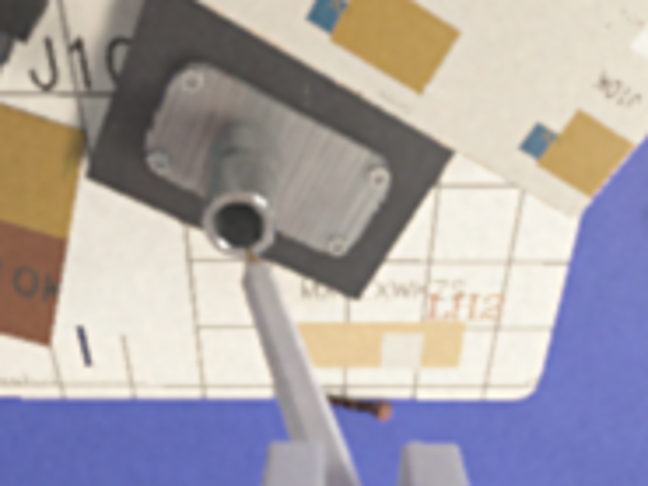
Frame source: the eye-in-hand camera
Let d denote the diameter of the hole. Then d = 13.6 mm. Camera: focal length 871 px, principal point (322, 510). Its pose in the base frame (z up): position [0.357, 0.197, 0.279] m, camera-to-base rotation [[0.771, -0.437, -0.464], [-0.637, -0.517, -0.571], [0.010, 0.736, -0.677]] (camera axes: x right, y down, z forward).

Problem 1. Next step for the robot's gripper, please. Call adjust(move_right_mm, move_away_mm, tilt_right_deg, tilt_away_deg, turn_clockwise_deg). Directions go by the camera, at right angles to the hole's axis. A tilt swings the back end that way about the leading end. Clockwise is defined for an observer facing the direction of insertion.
adjust(-2.5, -0.6, -9, 11, 0)
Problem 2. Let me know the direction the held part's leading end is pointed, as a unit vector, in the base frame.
[-0.25, 0.00, -0.97]
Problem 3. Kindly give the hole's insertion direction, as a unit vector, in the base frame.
[0.00, 0.00, -1.00]
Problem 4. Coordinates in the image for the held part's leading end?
(246, 247)
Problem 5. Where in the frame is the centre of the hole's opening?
(238, 226)
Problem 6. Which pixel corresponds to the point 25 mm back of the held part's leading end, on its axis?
(260, 286)
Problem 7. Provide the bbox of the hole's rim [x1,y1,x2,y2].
[212, 202, 264, 249]
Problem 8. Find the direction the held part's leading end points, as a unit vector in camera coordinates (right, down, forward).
[-0.20, -0.60, 0.77]
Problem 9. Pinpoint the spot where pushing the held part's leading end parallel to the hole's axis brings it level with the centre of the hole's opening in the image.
(248, 229)
